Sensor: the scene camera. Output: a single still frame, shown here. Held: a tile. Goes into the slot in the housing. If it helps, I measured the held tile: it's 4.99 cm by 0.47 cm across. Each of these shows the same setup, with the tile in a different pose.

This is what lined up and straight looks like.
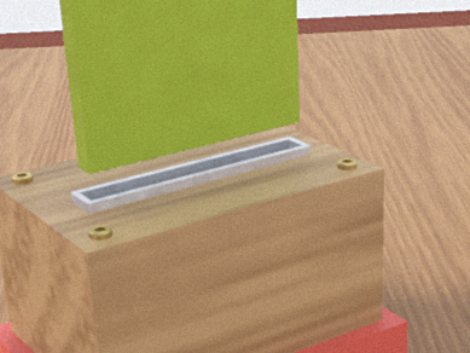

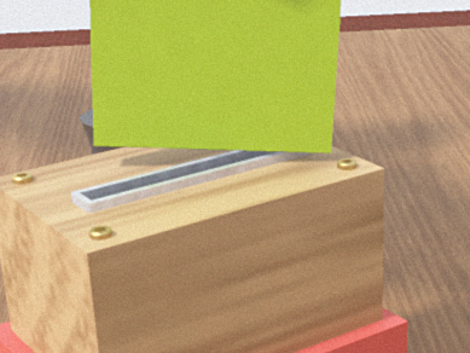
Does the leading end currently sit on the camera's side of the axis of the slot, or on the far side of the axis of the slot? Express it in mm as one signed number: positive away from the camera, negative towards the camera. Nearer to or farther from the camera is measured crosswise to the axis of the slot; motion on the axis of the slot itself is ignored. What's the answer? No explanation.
+7.1
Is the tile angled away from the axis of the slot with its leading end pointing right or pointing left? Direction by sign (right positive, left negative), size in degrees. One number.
-4
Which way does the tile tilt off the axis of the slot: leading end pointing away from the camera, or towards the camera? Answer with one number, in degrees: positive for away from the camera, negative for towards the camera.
0
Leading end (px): (213, 146)

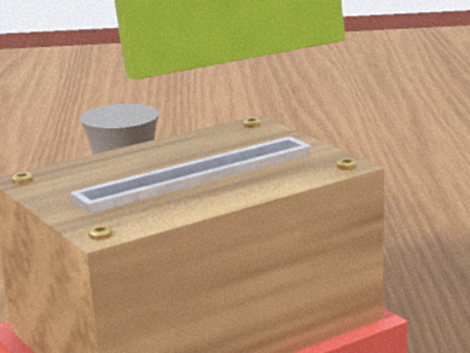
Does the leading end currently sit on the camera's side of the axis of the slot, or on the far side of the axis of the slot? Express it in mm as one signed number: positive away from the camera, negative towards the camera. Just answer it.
+15.2
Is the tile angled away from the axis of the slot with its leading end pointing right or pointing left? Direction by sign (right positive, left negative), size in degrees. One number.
+4
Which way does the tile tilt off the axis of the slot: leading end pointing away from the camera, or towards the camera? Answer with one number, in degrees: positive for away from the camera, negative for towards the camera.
-8
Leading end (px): (239, 58)

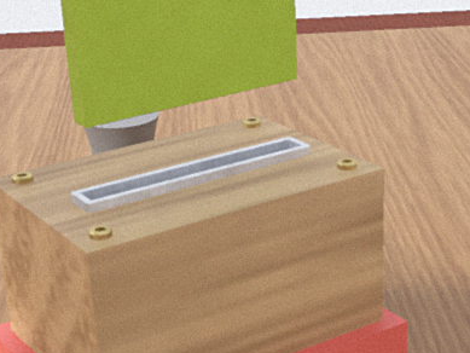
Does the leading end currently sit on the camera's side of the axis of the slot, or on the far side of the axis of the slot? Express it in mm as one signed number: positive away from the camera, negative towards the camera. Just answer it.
0.0
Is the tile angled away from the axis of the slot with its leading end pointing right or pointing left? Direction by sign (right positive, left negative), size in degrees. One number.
0
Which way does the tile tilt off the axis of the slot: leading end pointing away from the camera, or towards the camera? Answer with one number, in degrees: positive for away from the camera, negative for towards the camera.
0
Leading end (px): (191, 100)

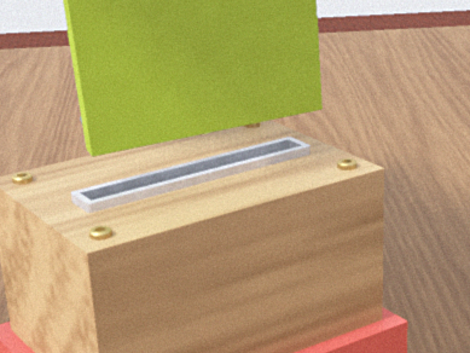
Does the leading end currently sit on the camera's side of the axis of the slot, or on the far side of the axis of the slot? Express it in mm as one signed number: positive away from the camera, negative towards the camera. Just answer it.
+1.6
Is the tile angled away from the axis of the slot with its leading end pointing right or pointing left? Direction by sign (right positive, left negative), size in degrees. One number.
+2
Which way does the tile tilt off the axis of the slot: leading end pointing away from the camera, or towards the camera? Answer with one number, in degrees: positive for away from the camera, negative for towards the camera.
+2
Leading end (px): (207, 129)
